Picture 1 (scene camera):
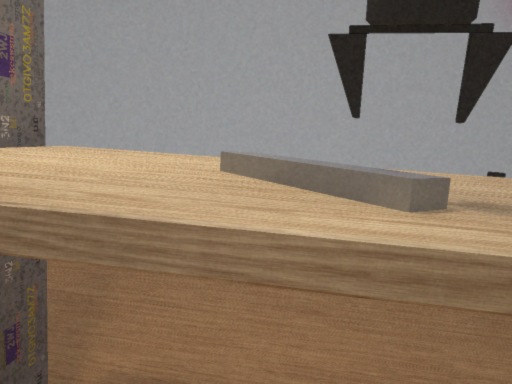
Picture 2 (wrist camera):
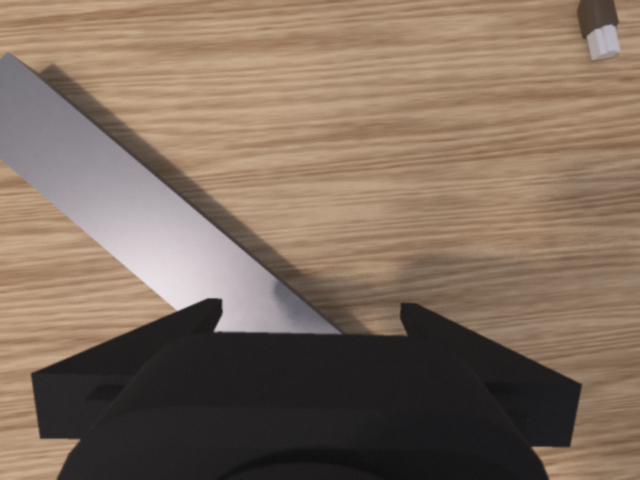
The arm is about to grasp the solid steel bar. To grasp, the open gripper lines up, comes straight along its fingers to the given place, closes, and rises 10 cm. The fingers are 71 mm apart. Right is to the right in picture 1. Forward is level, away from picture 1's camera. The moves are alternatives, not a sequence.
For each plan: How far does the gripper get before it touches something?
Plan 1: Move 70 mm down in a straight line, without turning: About 40 mm
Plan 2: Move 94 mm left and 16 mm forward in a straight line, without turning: All the way
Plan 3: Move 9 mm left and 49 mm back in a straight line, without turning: All the way
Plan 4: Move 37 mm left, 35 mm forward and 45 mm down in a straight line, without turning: About 59 mm
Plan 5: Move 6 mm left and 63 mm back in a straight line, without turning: All the way
